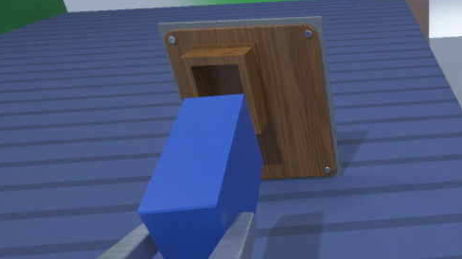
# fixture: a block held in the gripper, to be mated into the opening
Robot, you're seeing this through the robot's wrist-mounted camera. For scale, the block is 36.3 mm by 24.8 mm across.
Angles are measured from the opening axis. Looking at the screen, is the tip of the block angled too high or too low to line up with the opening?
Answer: Too high

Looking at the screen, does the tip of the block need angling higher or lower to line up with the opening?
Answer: Lower

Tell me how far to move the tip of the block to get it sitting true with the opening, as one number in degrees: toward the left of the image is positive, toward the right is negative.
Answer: -6°

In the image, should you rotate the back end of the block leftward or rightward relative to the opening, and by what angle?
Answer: Leftward, 6°

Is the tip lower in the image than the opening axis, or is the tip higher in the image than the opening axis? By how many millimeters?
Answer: higher, 12.2 mm

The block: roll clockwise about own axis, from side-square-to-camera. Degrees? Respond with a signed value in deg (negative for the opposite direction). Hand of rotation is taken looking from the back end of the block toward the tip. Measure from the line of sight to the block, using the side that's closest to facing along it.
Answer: -27

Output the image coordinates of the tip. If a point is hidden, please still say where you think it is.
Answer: (226, 131)

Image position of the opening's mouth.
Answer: (222, 97)

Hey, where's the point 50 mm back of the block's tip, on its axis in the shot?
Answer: (207, 203)

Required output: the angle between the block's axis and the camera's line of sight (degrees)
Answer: 35 deg

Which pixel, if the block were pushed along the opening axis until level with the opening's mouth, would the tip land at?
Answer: (267, 77)

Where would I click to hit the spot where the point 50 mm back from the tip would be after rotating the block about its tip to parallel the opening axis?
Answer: (186, 183)
